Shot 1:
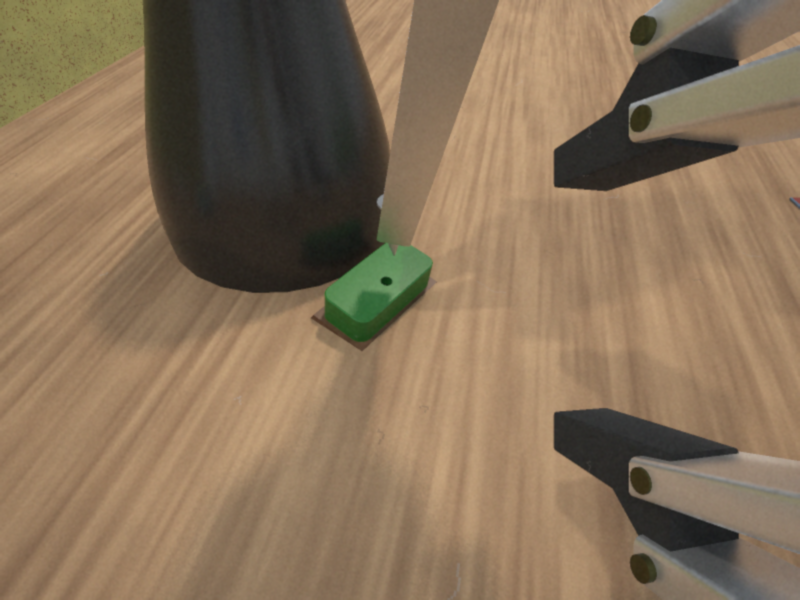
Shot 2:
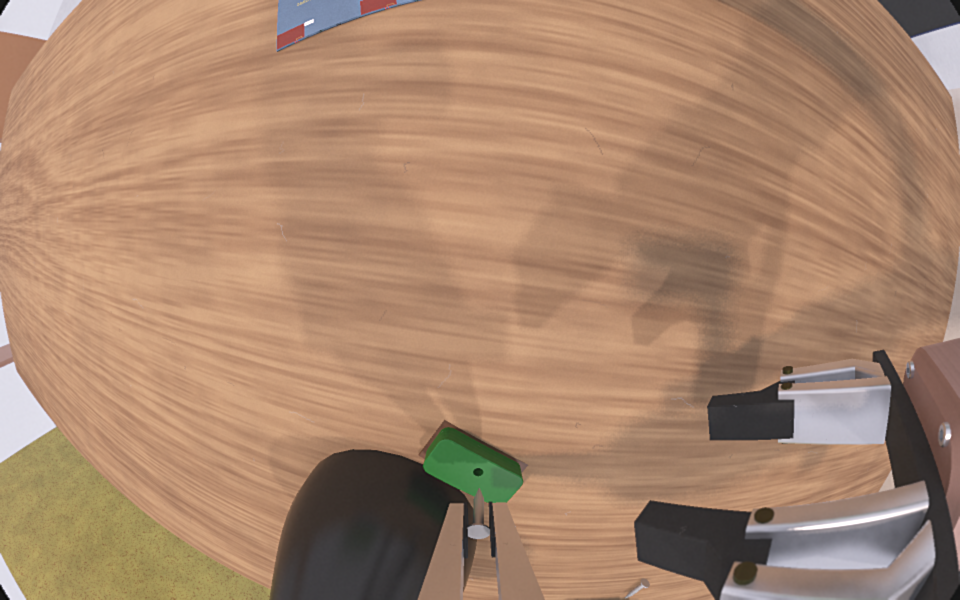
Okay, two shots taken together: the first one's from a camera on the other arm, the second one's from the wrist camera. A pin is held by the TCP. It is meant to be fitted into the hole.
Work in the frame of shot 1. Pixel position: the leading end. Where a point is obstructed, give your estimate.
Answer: (394, 255)

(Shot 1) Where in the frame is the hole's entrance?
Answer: (386, 281)

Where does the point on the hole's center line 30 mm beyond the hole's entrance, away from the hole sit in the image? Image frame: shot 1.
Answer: (394, 228)

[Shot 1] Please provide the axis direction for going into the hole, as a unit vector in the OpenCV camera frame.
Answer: [-0.12, 0.64, 0.76]

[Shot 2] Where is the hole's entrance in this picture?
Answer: (478, 472)

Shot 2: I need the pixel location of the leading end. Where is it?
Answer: (479, 488)

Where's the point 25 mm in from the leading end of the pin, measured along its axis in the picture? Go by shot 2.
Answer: (478, 529)

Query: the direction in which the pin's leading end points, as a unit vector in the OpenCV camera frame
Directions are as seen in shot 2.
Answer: [0.02, -0.26, 0.96]

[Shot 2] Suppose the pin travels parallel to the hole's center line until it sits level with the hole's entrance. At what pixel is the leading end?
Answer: (479, 469)

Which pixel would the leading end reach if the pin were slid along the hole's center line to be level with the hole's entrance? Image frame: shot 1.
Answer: (389, 282)

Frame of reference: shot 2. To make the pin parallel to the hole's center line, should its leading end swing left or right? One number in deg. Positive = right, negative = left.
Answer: -2

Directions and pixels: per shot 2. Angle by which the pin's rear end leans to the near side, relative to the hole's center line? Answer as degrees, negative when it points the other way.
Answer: -9

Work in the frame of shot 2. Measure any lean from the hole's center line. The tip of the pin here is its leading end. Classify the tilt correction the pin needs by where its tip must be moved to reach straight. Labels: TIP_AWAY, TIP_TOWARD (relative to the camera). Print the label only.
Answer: TIP_AWAY

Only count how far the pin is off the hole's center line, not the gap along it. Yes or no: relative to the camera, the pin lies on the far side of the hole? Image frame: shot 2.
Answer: No
